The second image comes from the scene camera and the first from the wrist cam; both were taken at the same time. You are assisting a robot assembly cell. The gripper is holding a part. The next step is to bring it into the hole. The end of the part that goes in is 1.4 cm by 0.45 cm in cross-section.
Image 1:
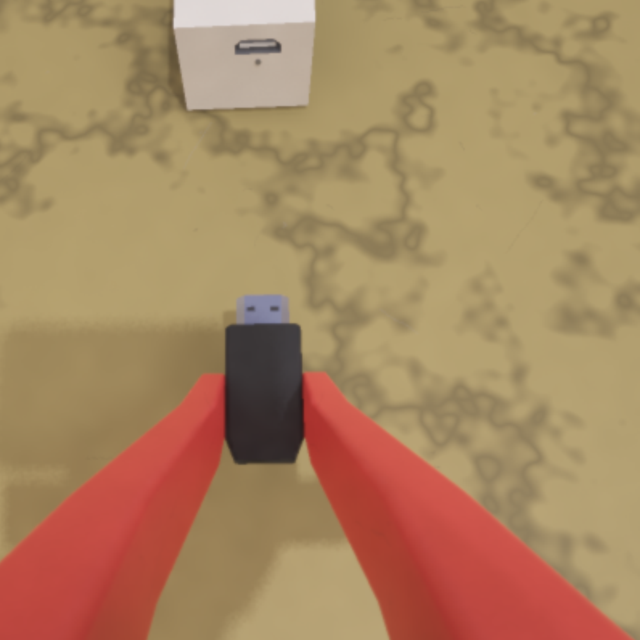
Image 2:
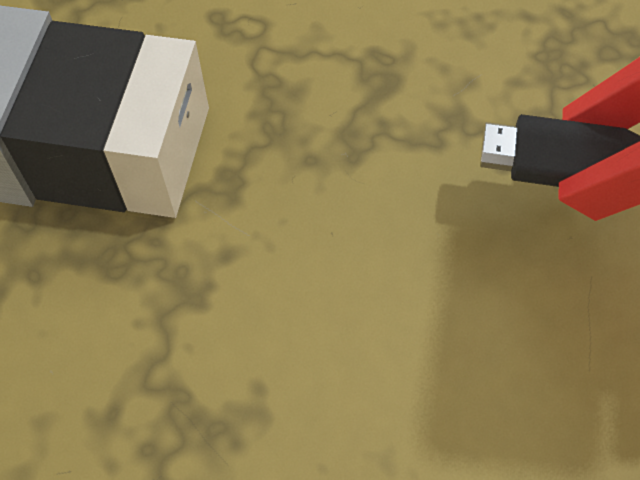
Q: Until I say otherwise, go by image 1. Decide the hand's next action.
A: It's lined up and straight, so push it straight in.
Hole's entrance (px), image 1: [257, 46]
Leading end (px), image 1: [262, 298]
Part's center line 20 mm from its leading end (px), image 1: [263, 367]
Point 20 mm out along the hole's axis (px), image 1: [258, 97]
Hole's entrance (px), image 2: [184, 103]
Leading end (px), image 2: [482, 142]
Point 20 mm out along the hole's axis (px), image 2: [251, 111]
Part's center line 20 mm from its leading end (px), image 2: [554, 152]
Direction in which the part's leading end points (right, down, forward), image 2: [-0.98, -0.15, 0.10]
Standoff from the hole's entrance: 87 mm
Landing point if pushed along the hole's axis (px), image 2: [184, 102]
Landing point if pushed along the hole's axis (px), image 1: [258, 46]
